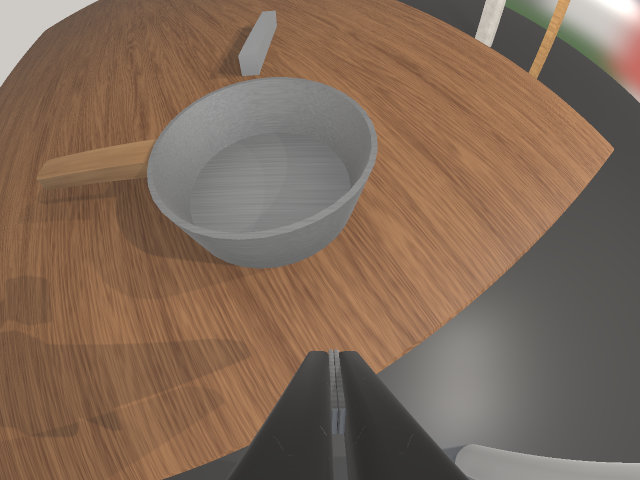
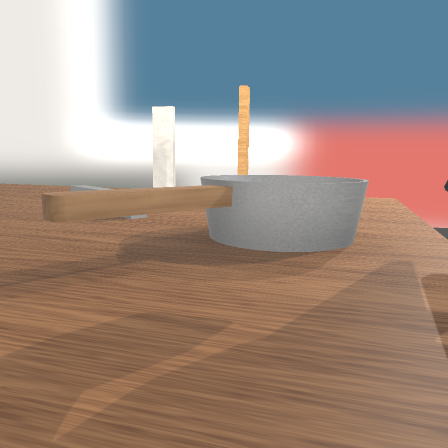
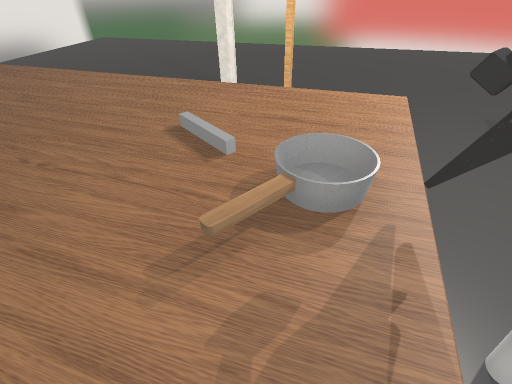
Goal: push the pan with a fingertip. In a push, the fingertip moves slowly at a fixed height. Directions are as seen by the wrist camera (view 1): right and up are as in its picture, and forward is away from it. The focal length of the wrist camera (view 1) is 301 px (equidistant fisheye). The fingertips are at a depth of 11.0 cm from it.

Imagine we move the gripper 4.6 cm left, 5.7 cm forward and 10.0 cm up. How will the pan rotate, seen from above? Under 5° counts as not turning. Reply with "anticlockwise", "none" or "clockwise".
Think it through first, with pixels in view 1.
The push goes from (332, 359) to (249, 147).
In view 1, it goes mostly up.
The center of mass is at (250, 172). Projected to the push's height, it's at (243, 142).
The push's line passes through the center of mass.
Pushing up, through the center of mass, slides it with almost no turn.
Answer: none
